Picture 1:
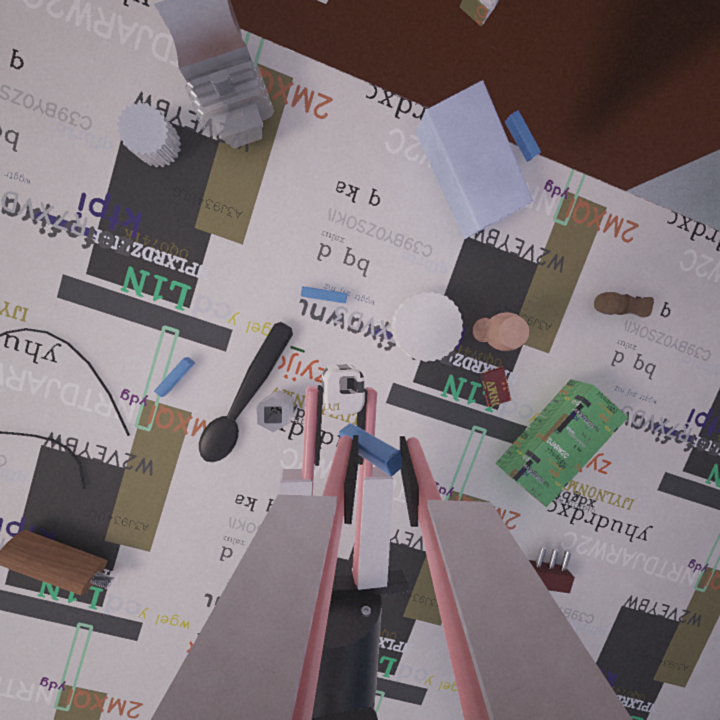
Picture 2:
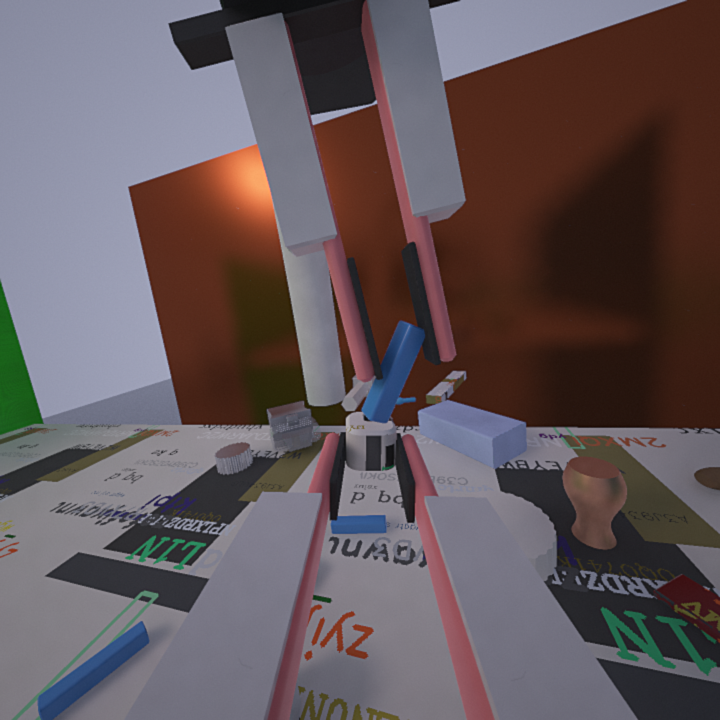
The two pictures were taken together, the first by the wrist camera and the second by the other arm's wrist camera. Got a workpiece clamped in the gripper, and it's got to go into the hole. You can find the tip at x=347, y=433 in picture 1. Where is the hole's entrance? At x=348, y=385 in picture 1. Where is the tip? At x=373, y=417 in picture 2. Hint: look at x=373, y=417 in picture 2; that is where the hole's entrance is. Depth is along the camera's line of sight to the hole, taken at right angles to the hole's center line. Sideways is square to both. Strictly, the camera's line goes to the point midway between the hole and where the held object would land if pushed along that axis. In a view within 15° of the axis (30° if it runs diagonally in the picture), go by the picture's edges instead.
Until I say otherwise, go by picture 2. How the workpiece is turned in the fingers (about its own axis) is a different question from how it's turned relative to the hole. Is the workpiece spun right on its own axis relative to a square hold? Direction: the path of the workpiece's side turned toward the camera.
Yes
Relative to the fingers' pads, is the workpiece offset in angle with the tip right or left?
Left
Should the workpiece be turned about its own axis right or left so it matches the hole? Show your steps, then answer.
Across its tip, its midline runs from x=365, y=415 to x=381, y=419
Matched to the hole, that would run from x=364, y=414 to x=382, y=421
So it's rolled about 24° right
=> Left
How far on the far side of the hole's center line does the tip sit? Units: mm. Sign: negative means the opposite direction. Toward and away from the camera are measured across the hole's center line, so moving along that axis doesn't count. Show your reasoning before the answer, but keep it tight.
Picture 2: tip at x=373, y=417, hole at x=373, y=417
Picture 1: tip at x=347, y=433, hole at x=348, y=385
Let g be the gap along the axis, d the offset away from picture 2's camera, and s the offset to the right in picture 2
s ≈ 0.1 mm
In picture 2 it looks -0.1 mm out along the axis: 0.93 g + 0.36 d = -0.1
In picture 1 it looks 17.4 mm out along the axis: 0.27 g - 0.7 d + 0.66 s = 17.4
Solving: g = 8.2 mm, d = -21.6 mm
=> -21.6
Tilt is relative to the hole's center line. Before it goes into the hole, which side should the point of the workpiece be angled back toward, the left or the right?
It should be angled back toward the right.
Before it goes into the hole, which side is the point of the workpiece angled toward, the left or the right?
It's angled toward the left.
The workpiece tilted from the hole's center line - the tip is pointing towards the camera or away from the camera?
Towards
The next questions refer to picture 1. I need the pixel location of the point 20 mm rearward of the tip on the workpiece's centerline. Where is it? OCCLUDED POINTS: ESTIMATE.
x=371, y=448
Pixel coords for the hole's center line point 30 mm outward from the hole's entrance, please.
x=361, y=400
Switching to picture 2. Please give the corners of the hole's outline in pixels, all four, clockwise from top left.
x=362, y=413, x=382, y=413, x=385, y=421, x=363, y=421
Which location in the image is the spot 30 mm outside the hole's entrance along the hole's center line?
x=374, y=348
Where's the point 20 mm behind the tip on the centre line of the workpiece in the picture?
x=395, y=366
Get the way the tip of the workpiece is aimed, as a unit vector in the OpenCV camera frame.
[-0.38, 0.92, 0.13]
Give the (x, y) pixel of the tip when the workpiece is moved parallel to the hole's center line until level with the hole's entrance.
x=373, y=439
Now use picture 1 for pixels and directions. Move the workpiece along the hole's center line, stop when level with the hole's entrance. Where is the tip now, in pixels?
x=344, y=427
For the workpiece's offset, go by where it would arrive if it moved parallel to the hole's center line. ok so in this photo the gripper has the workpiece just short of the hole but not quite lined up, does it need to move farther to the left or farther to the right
farther to the right
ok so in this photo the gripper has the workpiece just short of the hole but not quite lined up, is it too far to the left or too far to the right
too far to the left
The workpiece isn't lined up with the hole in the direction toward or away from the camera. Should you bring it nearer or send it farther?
Nearer
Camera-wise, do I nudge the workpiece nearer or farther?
nearer
